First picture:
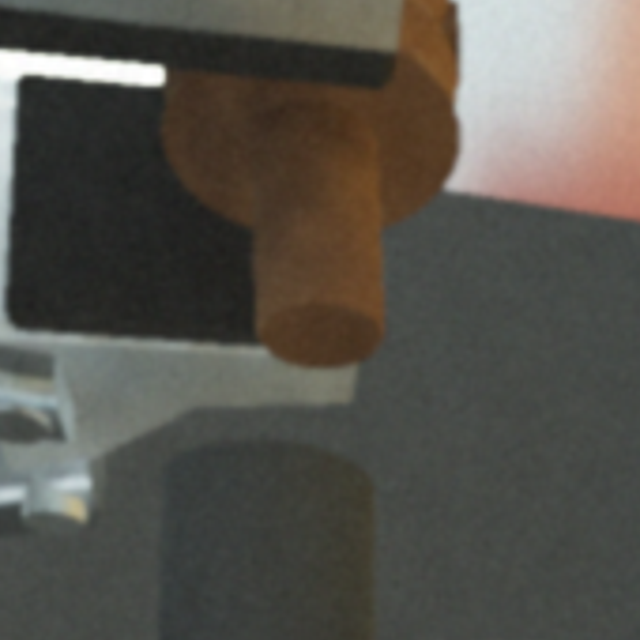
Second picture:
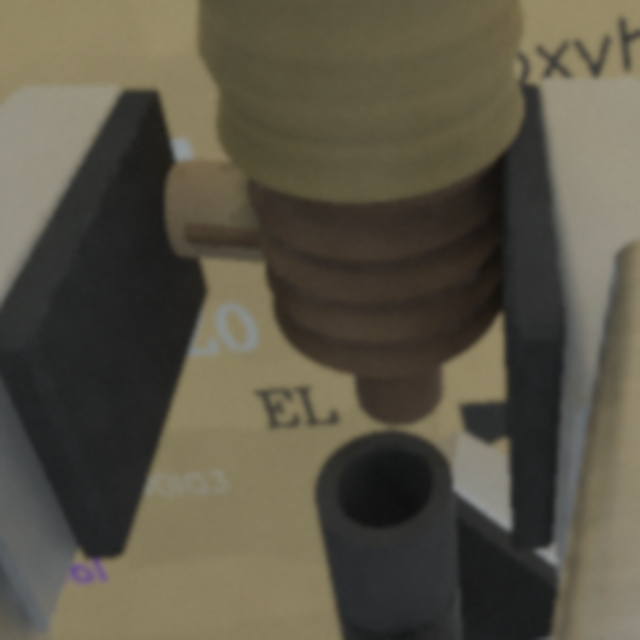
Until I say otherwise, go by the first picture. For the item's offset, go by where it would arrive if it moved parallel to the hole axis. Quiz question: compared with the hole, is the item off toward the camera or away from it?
Toward it

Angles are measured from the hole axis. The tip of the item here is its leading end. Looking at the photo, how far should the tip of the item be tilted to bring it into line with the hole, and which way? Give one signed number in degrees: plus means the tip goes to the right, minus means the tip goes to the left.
-2°

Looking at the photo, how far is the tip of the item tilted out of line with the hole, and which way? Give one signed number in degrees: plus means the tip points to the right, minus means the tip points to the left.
2°

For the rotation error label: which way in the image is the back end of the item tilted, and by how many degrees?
Left, 2°

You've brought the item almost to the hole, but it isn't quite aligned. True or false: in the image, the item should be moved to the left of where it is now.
True

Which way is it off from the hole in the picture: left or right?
Right
